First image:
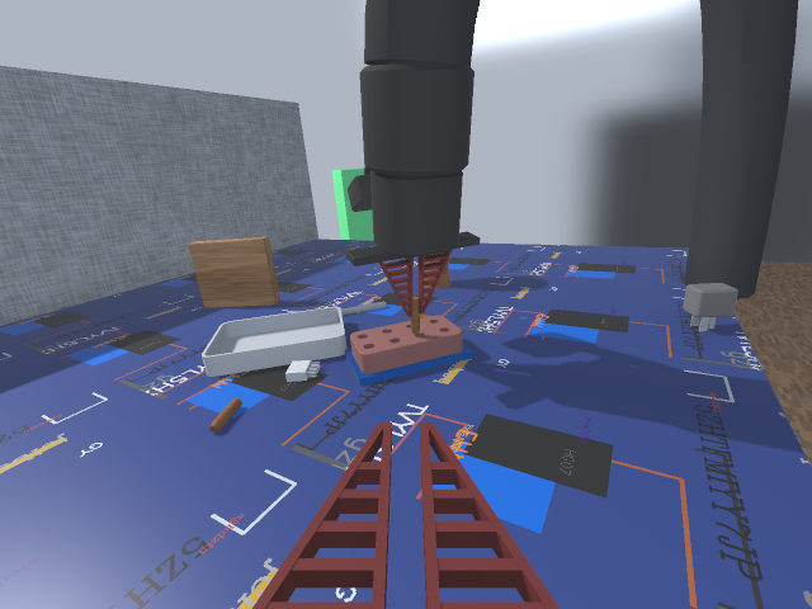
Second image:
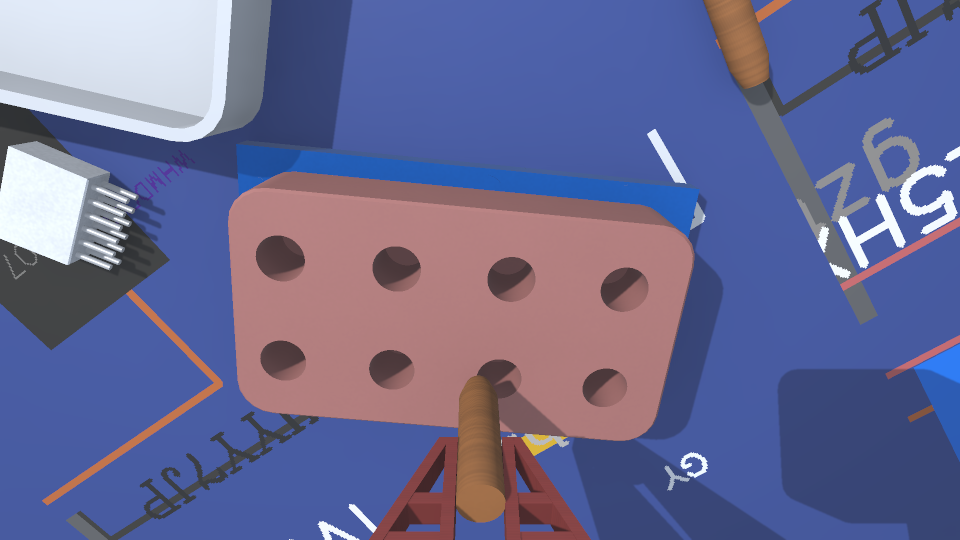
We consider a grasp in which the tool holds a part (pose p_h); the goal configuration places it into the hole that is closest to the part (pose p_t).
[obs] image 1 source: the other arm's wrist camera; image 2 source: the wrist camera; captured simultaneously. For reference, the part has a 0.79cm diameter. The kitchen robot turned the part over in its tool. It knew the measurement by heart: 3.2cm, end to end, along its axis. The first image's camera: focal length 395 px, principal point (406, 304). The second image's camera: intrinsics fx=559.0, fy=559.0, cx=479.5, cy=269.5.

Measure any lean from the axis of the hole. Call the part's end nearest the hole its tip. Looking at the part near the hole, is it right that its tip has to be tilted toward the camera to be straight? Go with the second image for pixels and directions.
No

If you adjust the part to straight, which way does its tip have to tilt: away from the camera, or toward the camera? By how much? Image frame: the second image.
Away from the camera, 2 degrees
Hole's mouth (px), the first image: (420, 335)
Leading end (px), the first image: (415, 333)
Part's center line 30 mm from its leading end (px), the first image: (414, 300)
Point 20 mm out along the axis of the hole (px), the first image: (419, 313)
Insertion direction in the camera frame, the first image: [0.08, 0.94, 0.33]
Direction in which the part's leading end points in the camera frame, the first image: [0.05, 0.93, 0.35]
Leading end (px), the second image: (478, 386)
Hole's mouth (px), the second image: (498, 379)
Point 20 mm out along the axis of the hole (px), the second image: (502, 437)
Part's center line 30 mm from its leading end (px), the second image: (480, 492)
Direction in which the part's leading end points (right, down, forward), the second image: [-0.02, -0.38, 0.93]
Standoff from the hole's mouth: 2.8 mm
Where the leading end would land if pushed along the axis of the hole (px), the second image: (478, 379)
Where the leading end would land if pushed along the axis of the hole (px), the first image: (415, 336)
